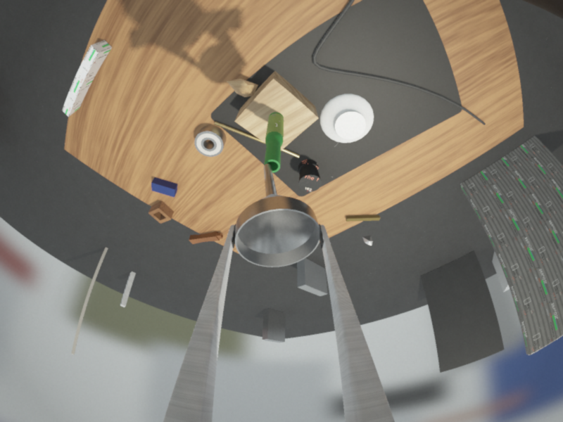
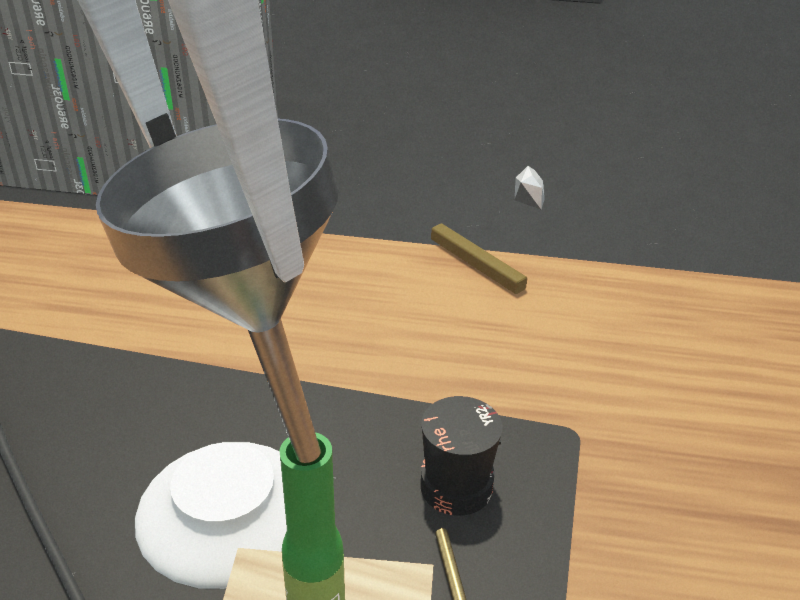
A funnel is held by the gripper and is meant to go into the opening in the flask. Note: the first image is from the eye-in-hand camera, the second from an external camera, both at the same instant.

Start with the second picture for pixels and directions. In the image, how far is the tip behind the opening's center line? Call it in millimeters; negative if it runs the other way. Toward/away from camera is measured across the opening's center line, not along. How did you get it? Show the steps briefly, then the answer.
The second picture: tip at (308, 453), opening at (305, 450)
The first picture: tip at (267, 167), opening at (272, 166)
Let g be the gap along the axis, d the offset away from the second picture's camera, and s the offset to the right in the second picture
s ≈ 0.6 mm
In the second picture it looks -0.8 mm out along the axis: 0.68 g + 0.73 d = -0.8
In the first picture it looks -3.8 mm across the axis (right is positive): 0.91 d - 0.41 s = -3.8
Solving: g = 3.0 mm, d = -3.9 mm
=> -3.9

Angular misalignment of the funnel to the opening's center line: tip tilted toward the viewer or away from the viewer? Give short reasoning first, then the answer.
If it were straight, the funnel would be seen about 43° from end-on
It's seen about 47° from end-on
Its rear end leans 47 - 43 = 4° away from the viewer, so its tip points toward the viewer
=> Toward

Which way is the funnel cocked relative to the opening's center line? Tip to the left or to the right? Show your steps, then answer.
Tip at (308, 453)
50 mm back along its center line: (254, 296)
If it were straight, that would be at (298, 297)
The difference has a component of 43.7 px to the left
At about 4.59 px/mm, that's 43.7 / 4.59 = 9.5 mm
Its rear end leans asin(9.5 / 50) = 11° that way, so its tip points to the right
=> Right
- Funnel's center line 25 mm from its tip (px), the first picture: (269, 184)
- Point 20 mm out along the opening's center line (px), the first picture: (270, 182)
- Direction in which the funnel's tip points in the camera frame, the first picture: [-0.12, -0.65, 0.75]
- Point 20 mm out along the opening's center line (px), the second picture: (302, 394)
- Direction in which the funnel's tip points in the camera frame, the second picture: [0.18, 0.80, 0.58]
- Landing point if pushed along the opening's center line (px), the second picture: (308, 461)
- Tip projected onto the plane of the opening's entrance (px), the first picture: (267, 164)

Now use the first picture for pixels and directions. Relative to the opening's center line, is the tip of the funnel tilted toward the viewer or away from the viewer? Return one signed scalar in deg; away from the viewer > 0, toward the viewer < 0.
+9

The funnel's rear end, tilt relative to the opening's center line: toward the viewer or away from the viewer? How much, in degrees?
9° toward
